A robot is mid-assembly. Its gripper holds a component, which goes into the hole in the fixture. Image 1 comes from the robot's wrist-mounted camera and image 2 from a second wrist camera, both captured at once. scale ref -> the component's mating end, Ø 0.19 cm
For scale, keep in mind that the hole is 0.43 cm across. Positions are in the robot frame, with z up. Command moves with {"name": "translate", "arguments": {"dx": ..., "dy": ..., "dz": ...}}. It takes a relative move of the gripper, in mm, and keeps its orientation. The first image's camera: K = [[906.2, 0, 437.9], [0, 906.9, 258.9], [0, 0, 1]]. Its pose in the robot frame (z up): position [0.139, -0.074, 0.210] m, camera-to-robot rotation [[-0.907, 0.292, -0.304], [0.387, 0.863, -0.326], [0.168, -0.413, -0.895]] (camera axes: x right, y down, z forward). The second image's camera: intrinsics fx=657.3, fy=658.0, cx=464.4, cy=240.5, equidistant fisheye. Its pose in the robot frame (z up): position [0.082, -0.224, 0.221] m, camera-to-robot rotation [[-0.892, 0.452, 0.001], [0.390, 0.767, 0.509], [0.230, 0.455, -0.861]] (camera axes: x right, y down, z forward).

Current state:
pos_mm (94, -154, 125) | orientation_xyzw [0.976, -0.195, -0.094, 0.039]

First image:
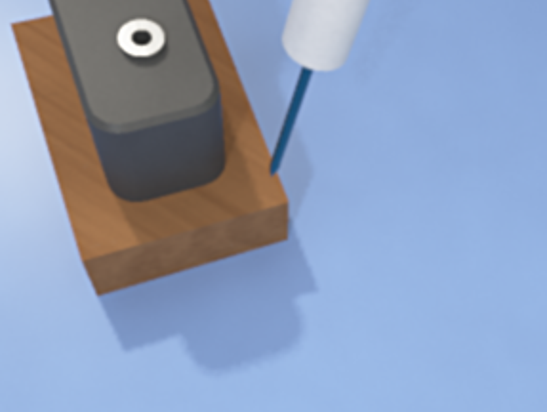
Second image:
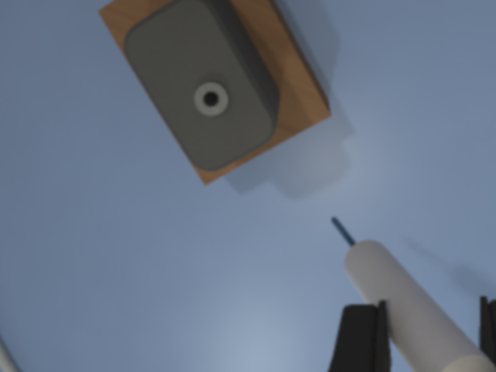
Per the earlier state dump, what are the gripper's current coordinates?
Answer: (94, -154, 125)
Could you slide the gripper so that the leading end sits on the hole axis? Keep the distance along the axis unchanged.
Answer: {"name": "translate", "arguments": {"dx": 13, "dy": -43, "dz": 0}}
